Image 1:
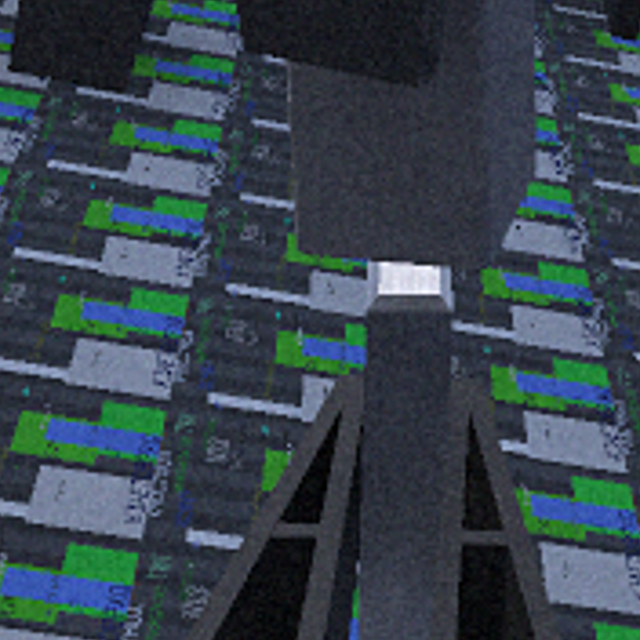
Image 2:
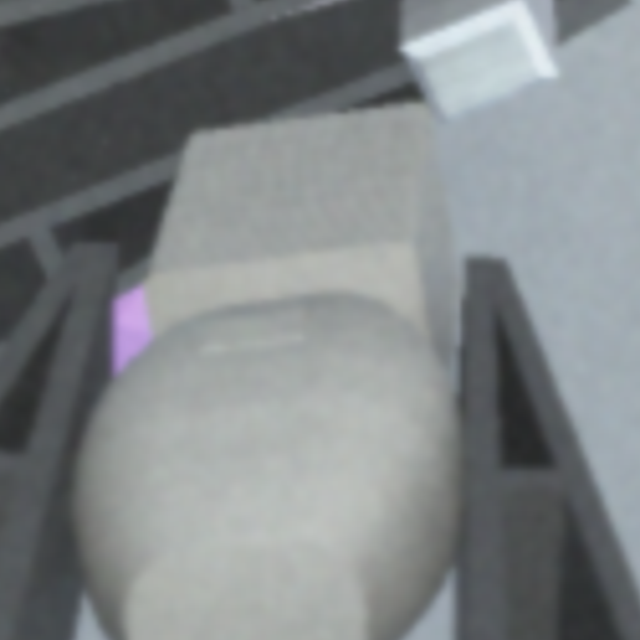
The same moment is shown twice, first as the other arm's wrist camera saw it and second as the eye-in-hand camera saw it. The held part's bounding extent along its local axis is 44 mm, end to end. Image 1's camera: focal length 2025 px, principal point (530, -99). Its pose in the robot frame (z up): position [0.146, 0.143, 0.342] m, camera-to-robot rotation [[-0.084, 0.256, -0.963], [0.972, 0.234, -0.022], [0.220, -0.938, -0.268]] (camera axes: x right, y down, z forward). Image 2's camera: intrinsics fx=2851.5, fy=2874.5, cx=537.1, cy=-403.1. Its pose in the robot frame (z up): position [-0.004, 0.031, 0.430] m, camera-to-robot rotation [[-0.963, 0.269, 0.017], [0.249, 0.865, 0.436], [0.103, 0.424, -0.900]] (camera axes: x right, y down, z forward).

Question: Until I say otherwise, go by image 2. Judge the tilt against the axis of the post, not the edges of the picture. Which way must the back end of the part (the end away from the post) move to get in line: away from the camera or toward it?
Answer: Away from the camera
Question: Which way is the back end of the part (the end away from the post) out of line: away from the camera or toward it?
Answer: Toward it
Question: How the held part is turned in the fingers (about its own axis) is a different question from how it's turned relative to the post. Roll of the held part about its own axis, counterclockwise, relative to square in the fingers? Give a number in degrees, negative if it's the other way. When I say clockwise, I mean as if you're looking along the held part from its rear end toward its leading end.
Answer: 12
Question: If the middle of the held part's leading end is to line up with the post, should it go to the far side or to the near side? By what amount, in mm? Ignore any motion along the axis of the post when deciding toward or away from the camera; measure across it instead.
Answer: 5.2 mm to the near side
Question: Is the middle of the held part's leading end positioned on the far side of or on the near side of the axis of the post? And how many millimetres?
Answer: 5.2 mm to the far side
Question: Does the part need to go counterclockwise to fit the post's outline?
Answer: Yes
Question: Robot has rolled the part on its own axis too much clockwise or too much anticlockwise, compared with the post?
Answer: clockwise
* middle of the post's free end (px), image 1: (409, 272)
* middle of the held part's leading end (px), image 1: (421, 210)
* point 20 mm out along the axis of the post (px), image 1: (418, 15)
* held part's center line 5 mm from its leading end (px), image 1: (418, 141)
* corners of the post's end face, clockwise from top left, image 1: (380, 250), (439, 251), (440, 294), (378, 293)
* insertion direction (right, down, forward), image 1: [-0.05, 0.96, 0.29]
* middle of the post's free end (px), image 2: (480, 68)
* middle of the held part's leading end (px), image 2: (324, 212)
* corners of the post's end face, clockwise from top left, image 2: (418, 59), (514, 20), (541, 77), (446, 116)
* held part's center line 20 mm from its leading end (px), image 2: (294, 372)
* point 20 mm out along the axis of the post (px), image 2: (482, 218)
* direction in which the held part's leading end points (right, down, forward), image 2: [0.01, -0.23, 0.97]
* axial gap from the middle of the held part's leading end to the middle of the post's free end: 10.2 mm
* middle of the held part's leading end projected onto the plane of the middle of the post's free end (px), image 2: (331, 136)
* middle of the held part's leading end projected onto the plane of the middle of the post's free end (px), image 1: (416, 346)
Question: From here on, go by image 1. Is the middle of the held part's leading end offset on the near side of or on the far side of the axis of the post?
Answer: near side
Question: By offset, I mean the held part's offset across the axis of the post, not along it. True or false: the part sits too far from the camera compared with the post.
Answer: False
